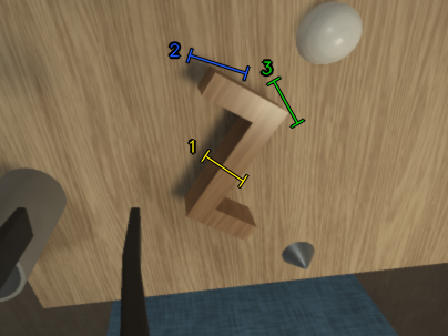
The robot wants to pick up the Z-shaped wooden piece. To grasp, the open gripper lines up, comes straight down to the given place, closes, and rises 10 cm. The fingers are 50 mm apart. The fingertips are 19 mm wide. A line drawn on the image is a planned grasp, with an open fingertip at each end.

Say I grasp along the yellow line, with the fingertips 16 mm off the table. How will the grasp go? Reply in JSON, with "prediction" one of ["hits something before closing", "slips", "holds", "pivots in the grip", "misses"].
{"prediction": "holds"}
